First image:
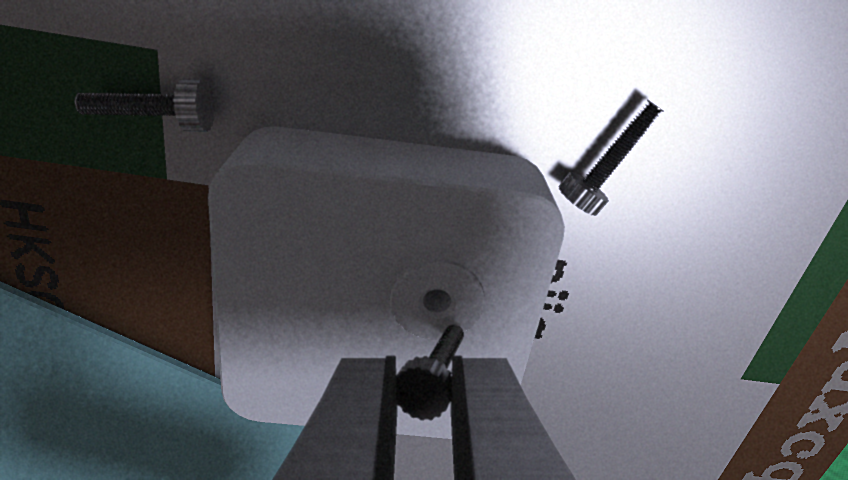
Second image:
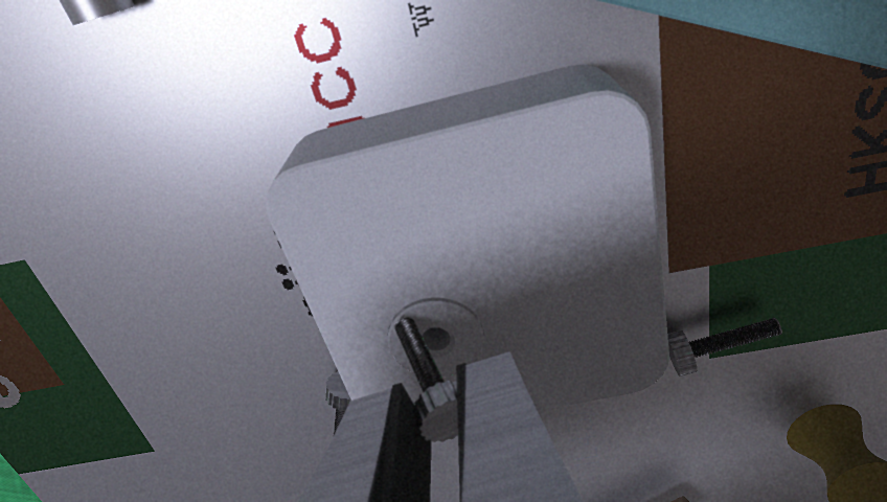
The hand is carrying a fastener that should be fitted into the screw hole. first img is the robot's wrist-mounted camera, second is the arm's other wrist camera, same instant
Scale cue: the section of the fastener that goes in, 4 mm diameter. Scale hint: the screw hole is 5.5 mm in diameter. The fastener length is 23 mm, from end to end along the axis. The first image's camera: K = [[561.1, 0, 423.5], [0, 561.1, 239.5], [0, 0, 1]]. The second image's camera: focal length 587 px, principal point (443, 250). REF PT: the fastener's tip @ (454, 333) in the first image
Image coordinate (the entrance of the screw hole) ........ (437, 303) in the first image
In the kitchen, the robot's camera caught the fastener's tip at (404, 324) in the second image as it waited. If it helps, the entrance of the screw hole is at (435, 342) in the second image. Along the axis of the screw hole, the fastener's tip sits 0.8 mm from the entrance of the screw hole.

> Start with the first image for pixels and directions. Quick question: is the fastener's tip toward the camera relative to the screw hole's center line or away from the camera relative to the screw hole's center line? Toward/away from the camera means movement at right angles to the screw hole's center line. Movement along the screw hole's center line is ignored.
away
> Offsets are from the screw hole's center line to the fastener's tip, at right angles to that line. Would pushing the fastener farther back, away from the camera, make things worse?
Yes
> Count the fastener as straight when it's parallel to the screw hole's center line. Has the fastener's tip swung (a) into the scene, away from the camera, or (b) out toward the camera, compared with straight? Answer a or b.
a
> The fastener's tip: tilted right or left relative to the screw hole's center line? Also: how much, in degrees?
16° right
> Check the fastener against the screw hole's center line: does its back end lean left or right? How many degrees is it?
16° left
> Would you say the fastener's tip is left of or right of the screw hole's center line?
right
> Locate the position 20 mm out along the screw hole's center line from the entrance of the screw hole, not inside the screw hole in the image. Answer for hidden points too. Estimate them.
(439, 378)
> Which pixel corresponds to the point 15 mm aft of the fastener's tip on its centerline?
(433, 370)
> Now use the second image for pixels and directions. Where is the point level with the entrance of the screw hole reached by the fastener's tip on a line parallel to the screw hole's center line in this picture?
(404, 322)
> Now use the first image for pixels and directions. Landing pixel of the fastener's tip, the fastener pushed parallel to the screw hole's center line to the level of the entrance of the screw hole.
(454, 330)
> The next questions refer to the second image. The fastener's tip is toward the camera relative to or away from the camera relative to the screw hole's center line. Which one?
toward
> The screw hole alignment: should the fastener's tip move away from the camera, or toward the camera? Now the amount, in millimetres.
4.4 mm away
